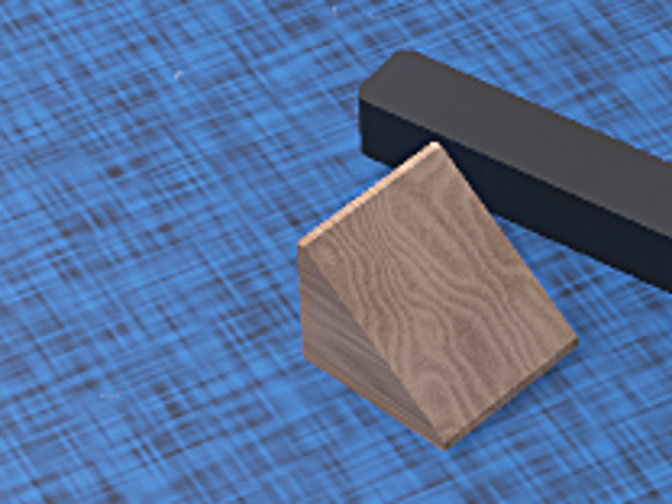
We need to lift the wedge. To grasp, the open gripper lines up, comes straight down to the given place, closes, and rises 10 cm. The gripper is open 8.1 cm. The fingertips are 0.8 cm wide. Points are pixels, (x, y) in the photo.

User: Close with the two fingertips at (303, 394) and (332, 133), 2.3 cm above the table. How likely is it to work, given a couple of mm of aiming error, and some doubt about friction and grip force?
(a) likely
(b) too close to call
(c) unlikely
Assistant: c
